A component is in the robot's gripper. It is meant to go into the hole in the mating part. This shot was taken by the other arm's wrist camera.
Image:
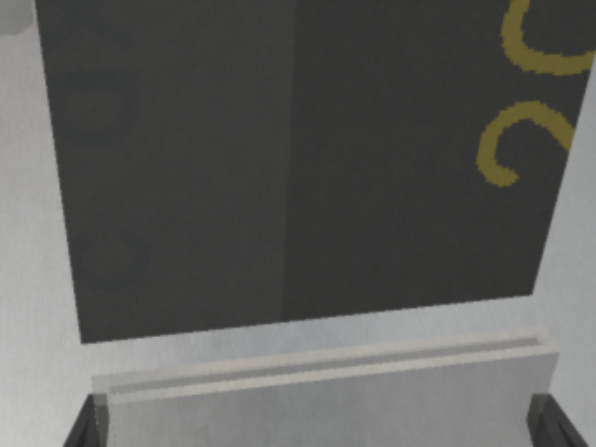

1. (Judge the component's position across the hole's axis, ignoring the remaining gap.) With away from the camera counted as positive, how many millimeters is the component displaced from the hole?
-1 mm
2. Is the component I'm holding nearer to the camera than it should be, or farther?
It's nearer than it should be.
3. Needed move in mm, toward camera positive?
-1 mm
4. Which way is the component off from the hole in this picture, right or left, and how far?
Left, 3 mm
